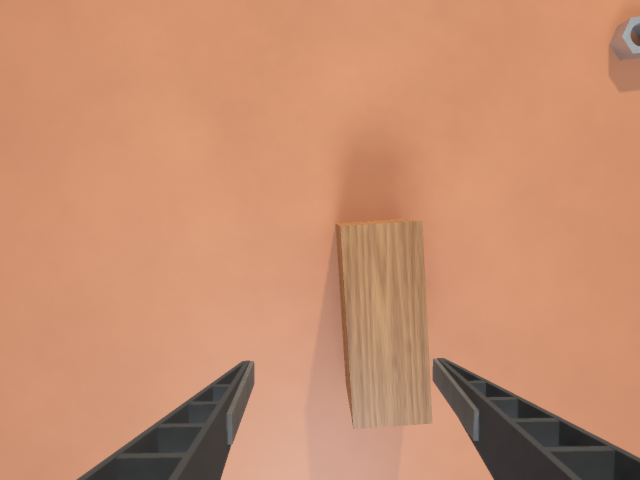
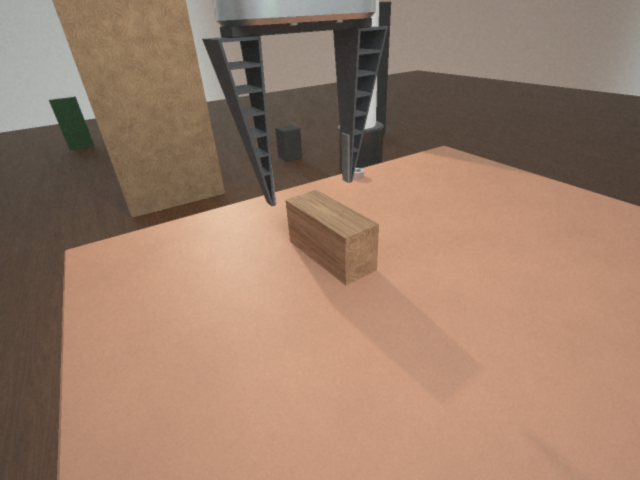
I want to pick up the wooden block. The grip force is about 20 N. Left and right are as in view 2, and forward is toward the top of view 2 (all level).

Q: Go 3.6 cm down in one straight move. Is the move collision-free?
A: No.
